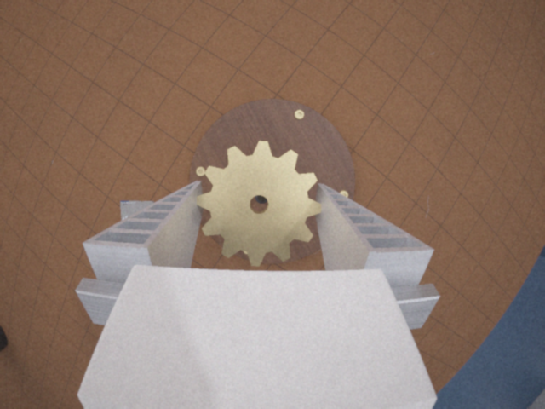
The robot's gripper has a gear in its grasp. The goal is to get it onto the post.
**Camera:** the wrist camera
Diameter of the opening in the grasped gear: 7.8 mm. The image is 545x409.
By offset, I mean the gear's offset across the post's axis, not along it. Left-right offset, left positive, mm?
1.2 mm

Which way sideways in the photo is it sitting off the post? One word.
left

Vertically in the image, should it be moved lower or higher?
Higher

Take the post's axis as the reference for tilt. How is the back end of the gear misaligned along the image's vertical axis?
Tilted up

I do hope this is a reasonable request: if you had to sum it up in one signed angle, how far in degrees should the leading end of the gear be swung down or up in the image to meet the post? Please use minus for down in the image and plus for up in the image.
+5°
